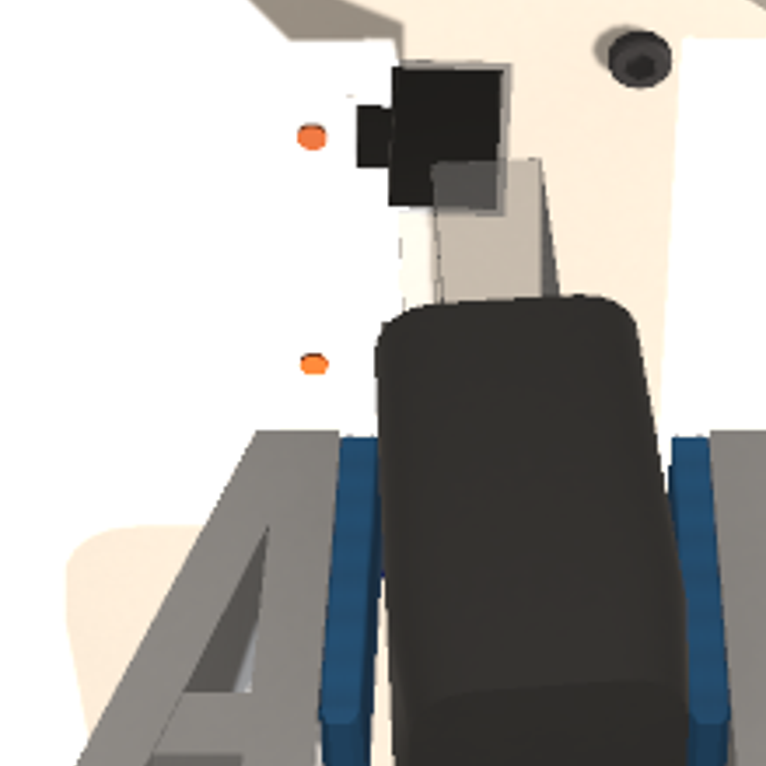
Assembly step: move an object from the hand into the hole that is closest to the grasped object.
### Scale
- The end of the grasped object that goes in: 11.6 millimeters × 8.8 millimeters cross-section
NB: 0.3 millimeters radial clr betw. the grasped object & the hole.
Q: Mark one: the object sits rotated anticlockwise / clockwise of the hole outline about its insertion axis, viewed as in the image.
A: anticlockwise
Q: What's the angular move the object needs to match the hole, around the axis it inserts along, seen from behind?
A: 3 degrees clockwise
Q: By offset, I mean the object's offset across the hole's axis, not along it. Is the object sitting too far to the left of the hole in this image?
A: No
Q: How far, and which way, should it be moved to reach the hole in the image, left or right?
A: 2.9 mm left
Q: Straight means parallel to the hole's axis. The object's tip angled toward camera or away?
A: away
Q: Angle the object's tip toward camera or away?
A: toward
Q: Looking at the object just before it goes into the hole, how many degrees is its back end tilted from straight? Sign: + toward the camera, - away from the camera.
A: +3°
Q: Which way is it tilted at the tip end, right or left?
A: left
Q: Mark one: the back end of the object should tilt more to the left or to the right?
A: left
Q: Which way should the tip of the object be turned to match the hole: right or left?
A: Right
